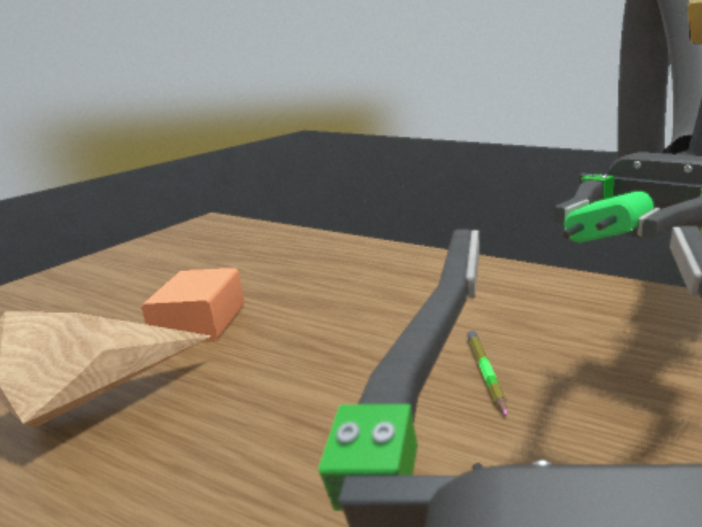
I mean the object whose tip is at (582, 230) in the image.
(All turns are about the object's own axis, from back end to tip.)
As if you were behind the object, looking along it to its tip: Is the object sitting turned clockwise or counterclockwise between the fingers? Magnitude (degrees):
Clockwise, 20°
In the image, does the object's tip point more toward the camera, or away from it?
Toward
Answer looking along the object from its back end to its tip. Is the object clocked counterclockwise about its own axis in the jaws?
No
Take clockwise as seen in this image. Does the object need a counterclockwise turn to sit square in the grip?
No
